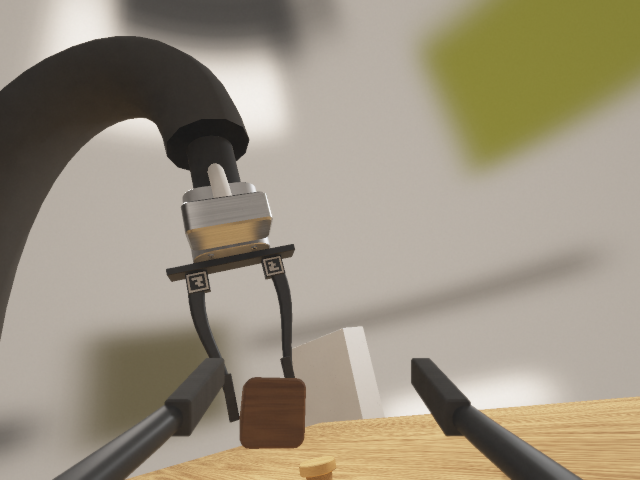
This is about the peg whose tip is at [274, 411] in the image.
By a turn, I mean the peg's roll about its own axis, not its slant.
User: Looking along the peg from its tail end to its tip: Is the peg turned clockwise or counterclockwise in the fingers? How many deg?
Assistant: 18° counterclockwise

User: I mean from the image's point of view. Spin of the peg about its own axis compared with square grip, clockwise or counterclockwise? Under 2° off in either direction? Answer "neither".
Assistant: Clockwise

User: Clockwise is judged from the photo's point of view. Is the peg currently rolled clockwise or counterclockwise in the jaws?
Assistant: Clockwise

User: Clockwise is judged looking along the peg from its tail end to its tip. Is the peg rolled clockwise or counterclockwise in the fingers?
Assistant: Counterclockwise
